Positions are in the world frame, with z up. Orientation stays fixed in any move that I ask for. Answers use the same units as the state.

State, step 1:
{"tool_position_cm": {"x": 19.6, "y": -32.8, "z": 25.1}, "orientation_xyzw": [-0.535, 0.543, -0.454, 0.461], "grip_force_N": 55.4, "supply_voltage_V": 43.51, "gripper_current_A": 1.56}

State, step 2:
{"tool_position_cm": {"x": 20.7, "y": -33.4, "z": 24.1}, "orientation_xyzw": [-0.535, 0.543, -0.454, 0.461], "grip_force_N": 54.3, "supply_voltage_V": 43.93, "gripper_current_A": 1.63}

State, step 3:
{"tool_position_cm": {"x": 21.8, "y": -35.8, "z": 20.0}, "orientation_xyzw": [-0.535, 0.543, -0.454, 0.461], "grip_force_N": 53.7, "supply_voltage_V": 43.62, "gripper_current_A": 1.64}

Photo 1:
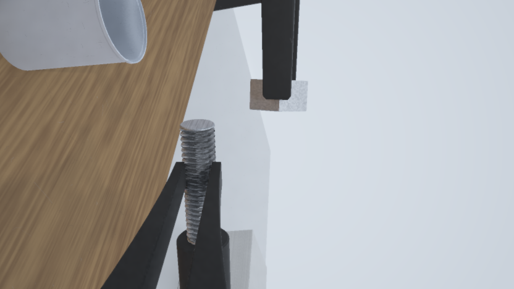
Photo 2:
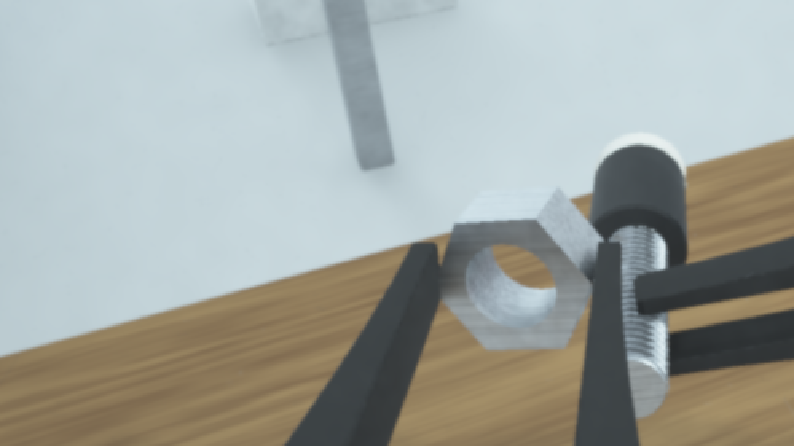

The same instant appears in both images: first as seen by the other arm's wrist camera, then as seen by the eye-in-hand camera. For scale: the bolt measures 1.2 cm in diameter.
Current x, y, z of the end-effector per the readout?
{"x": 21.8, "y": -35.8, "z": 20.0}
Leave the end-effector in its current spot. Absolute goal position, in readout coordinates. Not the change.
{"x": 21.8, "y": -35.8, "z": 20.0}
